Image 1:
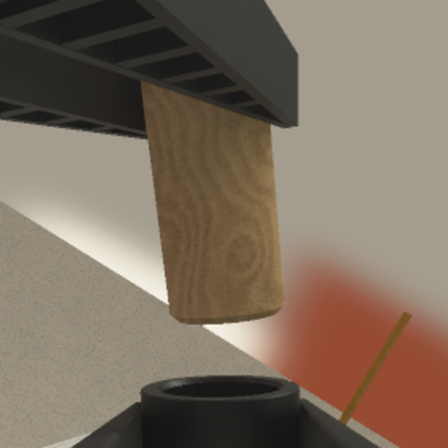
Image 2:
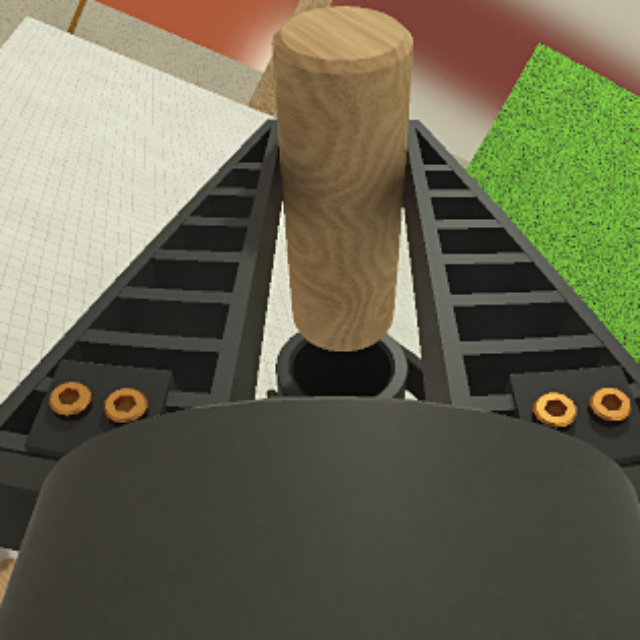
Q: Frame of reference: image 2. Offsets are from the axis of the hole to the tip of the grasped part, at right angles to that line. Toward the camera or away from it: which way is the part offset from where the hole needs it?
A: Away

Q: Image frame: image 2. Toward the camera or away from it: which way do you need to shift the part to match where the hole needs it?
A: Toward

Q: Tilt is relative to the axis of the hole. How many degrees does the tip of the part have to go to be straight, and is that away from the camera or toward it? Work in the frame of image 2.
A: 7°, toward the camera

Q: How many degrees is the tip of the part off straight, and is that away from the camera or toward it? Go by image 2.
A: 7°, away from the camera
